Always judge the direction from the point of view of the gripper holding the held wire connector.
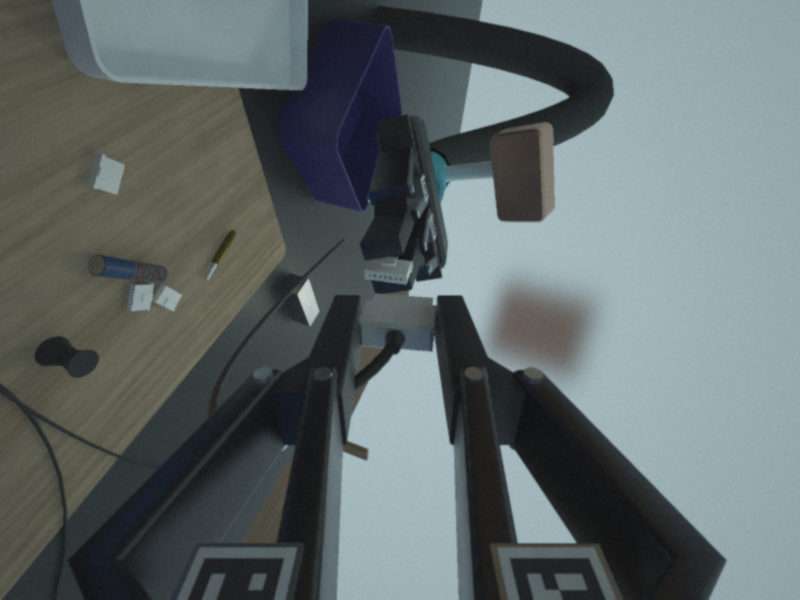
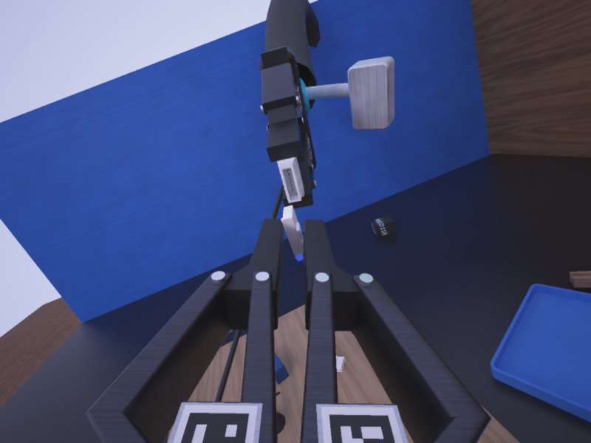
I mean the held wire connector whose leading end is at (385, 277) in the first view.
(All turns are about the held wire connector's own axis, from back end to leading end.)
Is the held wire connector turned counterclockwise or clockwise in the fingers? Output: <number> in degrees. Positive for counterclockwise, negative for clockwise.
18
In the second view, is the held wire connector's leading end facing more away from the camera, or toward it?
Away
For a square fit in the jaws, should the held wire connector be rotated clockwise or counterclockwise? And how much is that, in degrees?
Clockwise, 18 degrees
